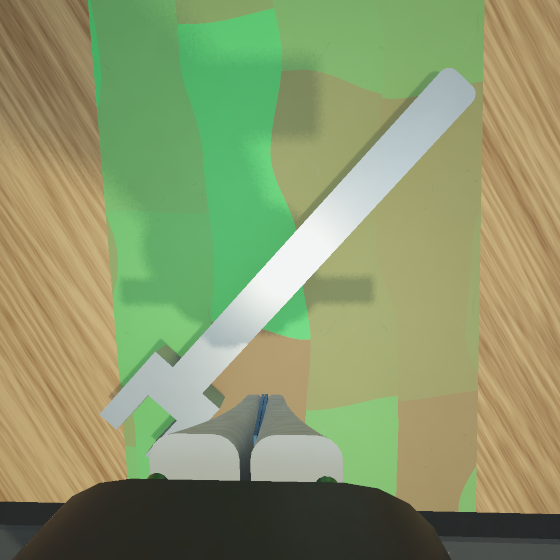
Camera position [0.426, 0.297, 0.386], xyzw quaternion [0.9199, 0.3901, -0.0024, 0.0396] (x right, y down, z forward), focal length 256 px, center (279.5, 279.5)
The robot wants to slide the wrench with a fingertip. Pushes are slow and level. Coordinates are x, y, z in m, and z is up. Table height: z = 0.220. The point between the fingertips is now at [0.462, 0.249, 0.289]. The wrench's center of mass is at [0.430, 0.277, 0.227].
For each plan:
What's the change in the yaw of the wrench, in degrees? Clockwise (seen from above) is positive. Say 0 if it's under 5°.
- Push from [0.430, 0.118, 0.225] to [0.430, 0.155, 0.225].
0
